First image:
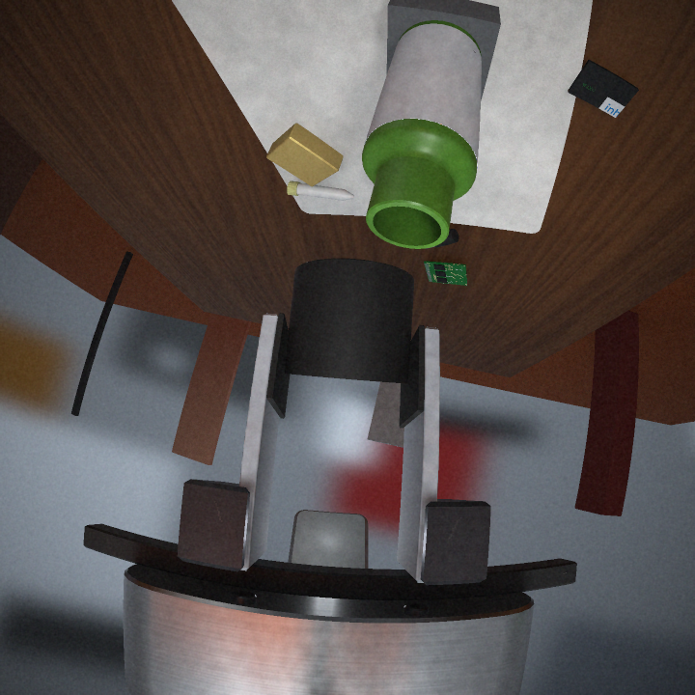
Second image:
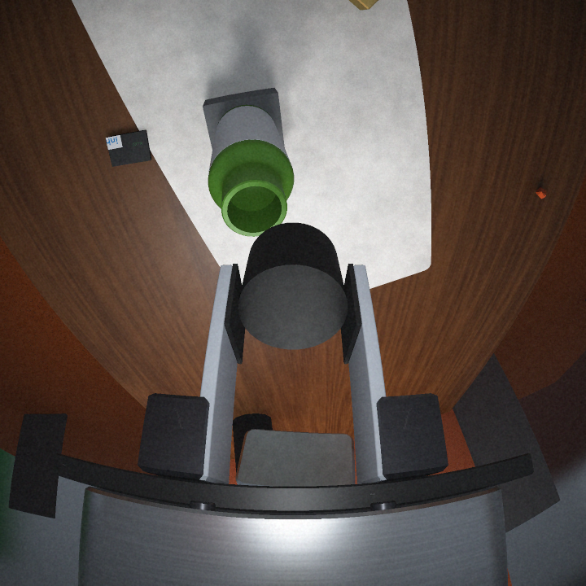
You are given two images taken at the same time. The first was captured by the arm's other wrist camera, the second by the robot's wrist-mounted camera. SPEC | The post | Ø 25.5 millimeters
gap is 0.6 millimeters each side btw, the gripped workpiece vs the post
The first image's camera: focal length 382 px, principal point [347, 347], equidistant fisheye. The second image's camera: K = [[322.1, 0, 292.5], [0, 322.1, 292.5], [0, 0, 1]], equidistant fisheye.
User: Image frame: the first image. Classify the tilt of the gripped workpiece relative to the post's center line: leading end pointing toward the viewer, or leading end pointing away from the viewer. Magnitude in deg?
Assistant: Toward, 10°

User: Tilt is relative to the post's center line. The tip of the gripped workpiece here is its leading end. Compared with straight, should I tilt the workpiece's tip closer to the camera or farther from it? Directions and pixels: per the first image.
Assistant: Farther from the camera.

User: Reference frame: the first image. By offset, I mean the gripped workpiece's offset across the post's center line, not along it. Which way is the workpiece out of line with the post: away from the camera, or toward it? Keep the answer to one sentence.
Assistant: It is out of line toward the camera.

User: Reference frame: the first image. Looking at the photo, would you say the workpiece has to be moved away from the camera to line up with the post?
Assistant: Yes

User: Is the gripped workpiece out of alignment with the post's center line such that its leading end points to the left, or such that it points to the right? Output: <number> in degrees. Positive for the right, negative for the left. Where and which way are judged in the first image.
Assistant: -9
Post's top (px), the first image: [406, 227]
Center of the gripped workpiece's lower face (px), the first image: [354, 276]
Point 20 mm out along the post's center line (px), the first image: [394, 286]
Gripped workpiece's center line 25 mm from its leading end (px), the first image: [346, 374]
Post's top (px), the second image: [254, 210]
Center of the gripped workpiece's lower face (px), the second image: [292, 262]
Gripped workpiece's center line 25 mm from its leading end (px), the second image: [292, 309]
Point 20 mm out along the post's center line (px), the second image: [258, 241]
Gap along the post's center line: 23.6 mm
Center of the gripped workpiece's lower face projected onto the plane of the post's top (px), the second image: [283, 224]
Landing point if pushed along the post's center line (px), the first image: [373, 203]

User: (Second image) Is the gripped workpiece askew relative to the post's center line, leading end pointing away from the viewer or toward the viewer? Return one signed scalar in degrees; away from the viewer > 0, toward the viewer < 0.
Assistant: 10

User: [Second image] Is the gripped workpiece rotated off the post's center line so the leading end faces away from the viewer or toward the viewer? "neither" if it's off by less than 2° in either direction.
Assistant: Away
